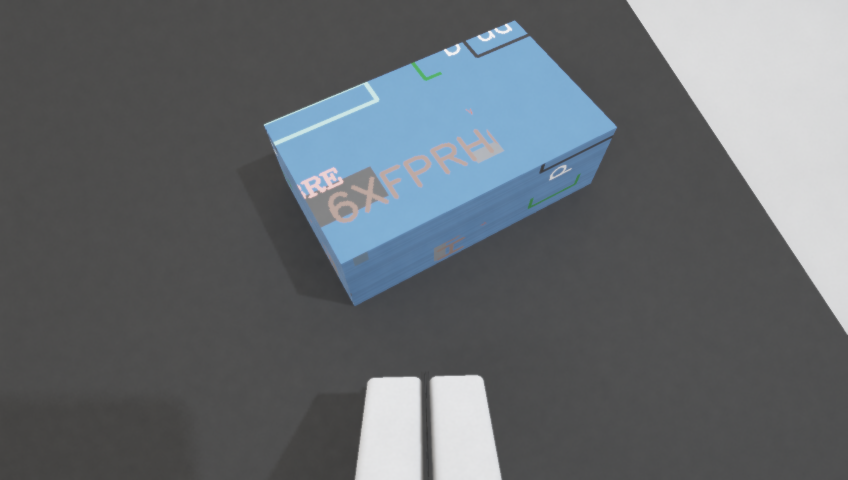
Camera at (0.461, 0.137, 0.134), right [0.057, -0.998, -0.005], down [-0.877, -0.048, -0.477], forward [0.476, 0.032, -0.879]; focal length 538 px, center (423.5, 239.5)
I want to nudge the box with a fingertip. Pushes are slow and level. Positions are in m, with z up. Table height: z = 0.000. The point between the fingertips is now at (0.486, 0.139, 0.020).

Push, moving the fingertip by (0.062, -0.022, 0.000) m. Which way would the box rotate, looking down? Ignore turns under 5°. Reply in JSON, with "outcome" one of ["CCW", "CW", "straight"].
{"outcome": "CCW"}

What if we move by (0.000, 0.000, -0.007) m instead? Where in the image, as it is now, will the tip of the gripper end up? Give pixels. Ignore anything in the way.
(425, 404)
